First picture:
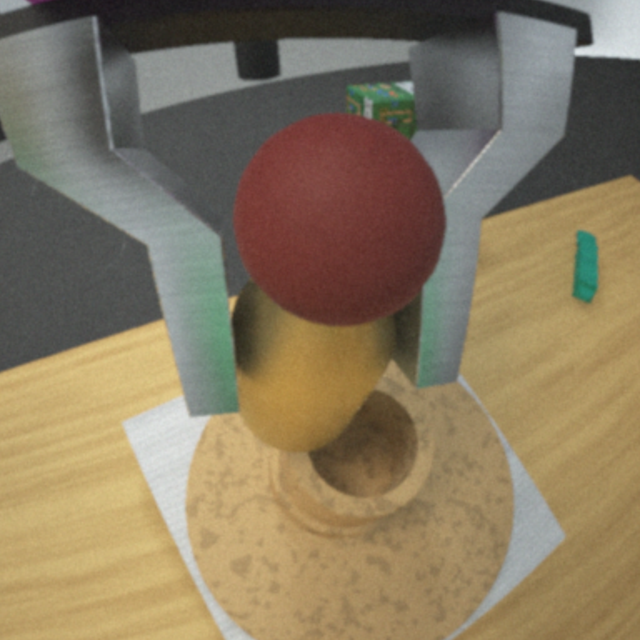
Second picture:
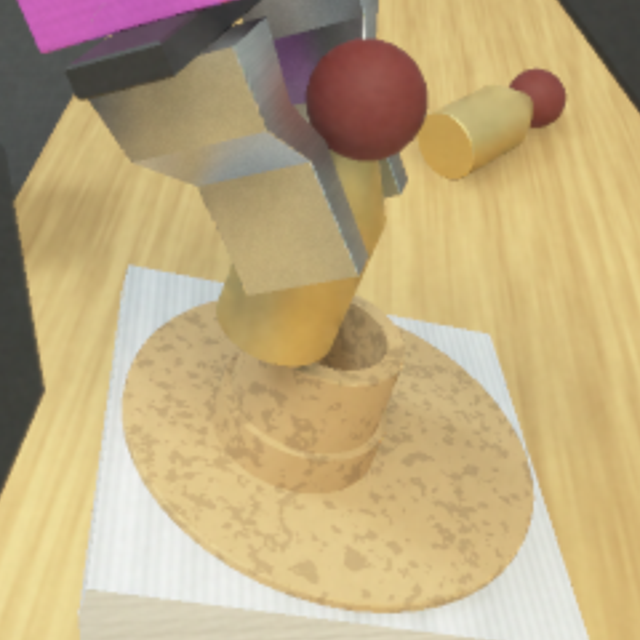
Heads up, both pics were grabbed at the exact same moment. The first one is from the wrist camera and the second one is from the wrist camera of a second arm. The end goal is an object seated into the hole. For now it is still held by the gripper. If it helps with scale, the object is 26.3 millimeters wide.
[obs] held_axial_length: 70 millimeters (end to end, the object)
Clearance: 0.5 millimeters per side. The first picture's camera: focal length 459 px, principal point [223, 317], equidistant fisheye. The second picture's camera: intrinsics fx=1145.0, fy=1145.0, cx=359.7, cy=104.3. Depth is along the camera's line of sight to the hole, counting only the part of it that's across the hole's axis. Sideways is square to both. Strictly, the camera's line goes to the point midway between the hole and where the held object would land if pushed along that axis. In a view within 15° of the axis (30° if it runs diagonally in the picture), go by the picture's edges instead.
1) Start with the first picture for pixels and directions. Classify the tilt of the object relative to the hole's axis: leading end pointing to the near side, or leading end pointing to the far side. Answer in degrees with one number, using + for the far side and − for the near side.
+4
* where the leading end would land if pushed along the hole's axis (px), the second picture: [266, 346]
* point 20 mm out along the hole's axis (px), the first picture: [390, 409]
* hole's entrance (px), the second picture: [330, 329]
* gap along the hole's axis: 0.0065 m
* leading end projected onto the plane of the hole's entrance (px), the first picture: [292, 405]
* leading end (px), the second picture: [274, 323]
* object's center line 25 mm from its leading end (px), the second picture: [311, 233]
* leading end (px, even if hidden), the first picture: [296, 394]

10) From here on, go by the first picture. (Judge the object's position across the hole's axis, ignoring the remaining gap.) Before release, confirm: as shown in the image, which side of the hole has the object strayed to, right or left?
Left

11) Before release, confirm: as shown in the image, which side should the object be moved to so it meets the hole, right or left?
Right
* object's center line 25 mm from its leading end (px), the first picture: [309, 347]

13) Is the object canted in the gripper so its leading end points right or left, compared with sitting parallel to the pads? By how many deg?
0°
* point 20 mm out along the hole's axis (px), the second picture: [357, 259]
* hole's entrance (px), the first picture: [363, 440]
